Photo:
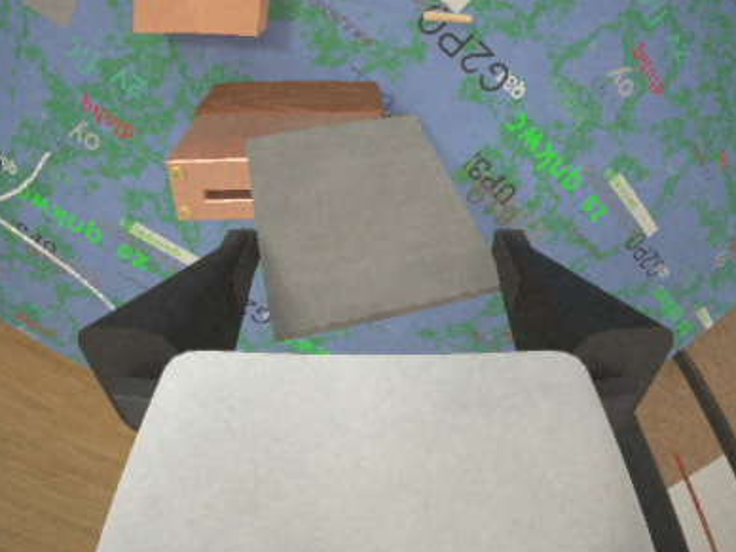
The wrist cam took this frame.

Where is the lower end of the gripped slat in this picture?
(331,129)
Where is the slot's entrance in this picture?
(278,195)
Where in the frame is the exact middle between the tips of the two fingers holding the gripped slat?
(375,243)
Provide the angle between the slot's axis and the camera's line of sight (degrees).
32°
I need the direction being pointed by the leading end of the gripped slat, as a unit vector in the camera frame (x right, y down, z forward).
[-0.27, -0.78, 0.57]
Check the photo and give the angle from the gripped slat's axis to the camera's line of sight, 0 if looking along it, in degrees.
38°
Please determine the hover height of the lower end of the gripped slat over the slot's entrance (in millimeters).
8.5 mm
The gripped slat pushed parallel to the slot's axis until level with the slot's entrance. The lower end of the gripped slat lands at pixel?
(331,121)
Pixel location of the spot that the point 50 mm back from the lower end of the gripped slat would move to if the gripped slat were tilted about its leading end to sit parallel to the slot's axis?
(330,195)
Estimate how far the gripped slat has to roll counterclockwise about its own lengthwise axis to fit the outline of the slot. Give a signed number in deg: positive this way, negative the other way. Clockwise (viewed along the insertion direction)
-3
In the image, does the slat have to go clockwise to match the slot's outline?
Yes.
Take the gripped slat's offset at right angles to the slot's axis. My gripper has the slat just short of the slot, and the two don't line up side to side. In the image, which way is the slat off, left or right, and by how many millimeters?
Right, 18.4 mm
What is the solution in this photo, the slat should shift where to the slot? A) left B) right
A
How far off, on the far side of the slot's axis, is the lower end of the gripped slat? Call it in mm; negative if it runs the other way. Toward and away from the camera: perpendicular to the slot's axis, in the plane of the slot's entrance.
-38.2
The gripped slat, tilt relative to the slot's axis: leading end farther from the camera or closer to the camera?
Closer
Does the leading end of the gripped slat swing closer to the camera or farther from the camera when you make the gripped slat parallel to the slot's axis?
Farther
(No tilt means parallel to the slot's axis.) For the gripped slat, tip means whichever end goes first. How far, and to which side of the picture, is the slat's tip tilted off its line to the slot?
14° to the left
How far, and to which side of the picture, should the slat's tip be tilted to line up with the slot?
14° to the right
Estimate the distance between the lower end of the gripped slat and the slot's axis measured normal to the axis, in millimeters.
42.4 mm
